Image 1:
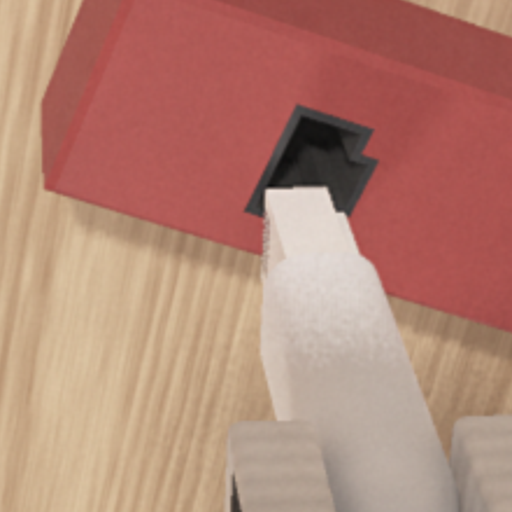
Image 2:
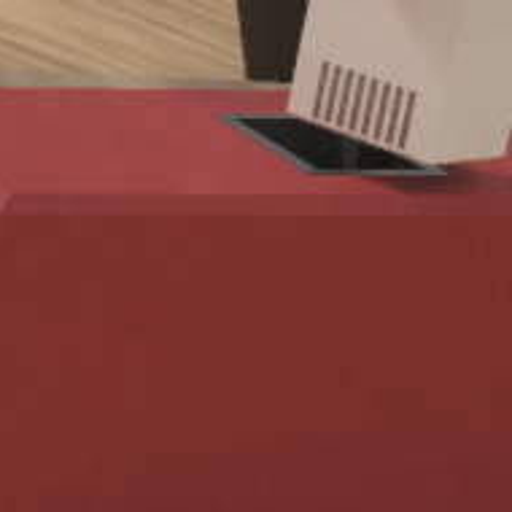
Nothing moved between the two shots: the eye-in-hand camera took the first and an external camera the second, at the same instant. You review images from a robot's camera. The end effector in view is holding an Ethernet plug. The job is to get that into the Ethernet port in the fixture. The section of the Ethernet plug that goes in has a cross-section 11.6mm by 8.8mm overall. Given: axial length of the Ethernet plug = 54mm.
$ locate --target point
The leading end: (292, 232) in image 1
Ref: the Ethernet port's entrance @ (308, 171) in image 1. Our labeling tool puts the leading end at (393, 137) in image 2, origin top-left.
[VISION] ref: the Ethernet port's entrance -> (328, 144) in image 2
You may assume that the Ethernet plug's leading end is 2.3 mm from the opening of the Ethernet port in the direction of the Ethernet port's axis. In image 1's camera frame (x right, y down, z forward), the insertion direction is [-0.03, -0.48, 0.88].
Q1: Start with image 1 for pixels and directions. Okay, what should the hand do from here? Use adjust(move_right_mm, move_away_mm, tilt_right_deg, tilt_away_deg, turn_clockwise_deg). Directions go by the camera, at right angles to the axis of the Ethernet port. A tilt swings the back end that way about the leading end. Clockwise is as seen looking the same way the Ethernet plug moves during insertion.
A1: adjust(3.6, -5.6, -1, -2, 21)
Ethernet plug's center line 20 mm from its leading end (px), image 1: (326, 342)
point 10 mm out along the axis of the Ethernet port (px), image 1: (323, 218)
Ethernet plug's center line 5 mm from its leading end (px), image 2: (410, 57)
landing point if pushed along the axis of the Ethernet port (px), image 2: (386, 173)
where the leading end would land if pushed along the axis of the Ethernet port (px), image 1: (289, 221)
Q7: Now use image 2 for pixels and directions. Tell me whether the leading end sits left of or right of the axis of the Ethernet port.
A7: right
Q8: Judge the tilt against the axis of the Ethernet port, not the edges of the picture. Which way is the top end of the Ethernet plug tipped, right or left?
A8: It's tipped right.
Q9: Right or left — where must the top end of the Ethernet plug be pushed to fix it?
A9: It must be pushed to the left.
